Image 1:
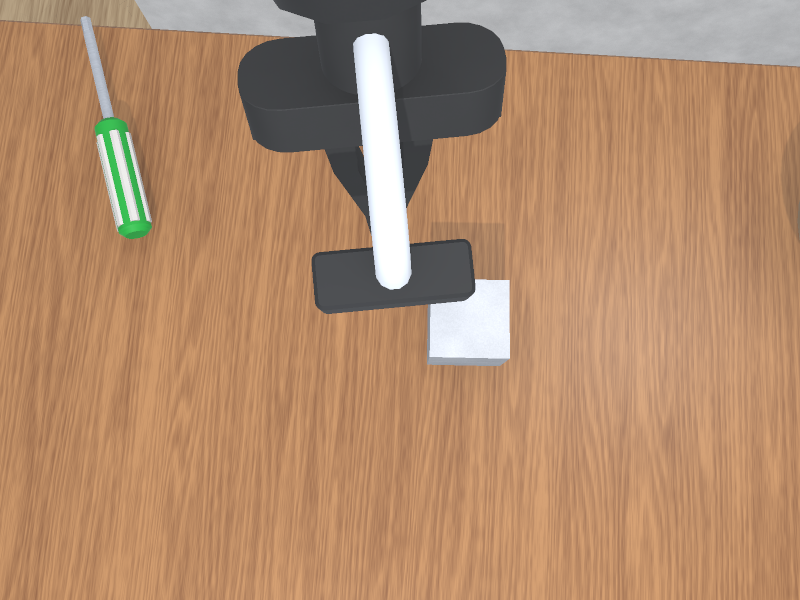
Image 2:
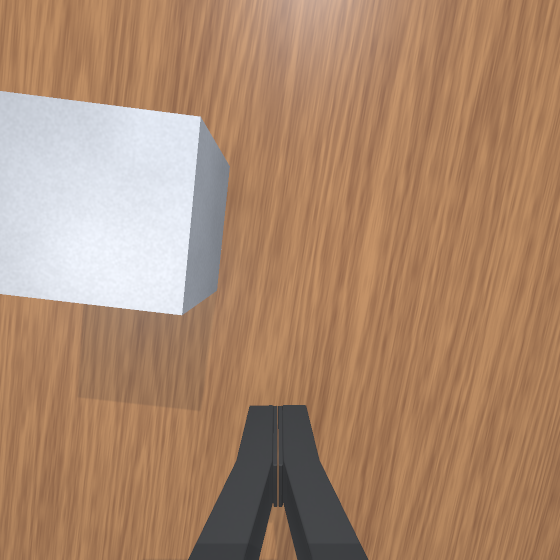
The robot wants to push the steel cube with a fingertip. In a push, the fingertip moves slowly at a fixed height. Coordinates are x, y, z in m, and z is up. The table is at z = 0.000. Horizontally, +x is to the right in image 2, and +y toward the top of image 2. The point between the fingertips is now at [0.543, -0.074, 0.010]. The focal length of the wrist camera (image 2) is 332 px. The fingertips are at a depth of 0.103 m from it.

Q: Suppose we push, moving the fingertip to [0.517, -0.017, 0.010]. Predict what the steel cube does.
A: It slides, and turns counterclockwise by about 20° (seen from above).

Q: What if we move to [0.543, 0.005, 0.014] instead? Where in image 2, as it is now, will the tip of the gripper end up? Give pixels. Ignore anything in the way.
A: [277, 160]
